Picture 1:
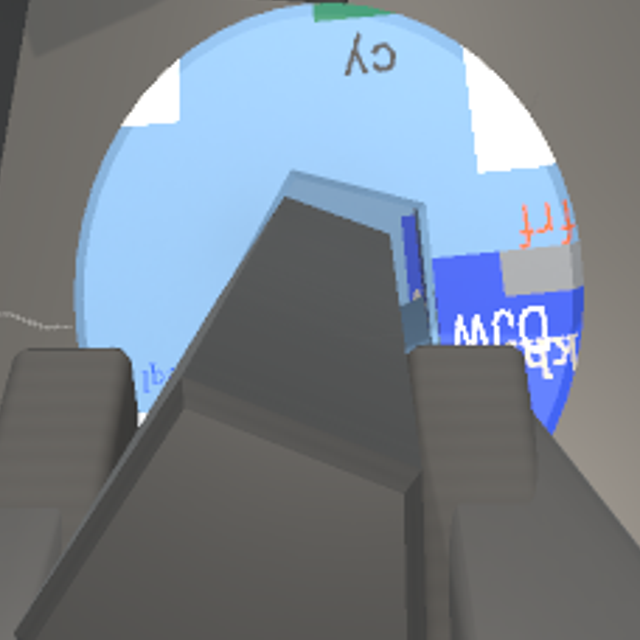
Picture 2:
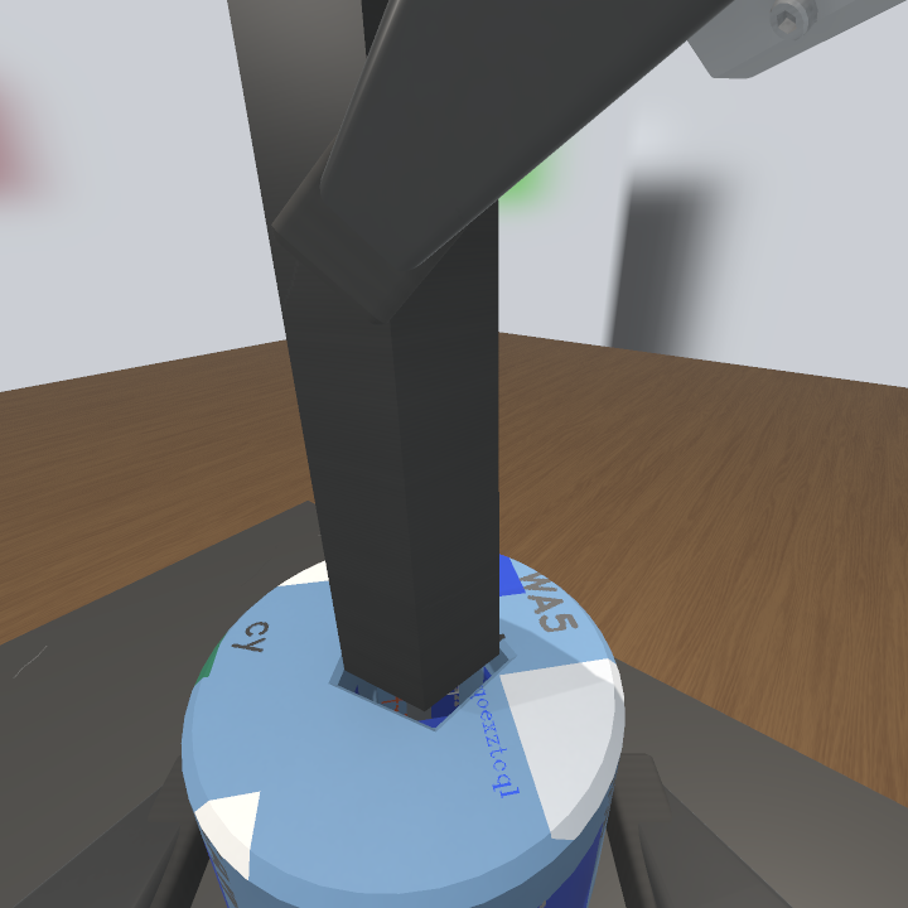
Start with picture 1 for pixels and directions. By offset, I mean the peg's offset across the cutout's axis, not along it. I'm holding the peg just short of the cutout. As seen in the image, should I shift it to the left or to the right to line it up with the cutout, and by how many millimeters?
To the right, 2.5 mm
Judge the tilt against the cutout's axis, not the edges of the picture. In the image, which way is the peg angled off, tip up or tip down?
Tip down
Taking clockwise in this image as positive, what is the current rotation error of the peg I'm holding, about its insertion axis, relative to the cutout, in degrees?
+5°
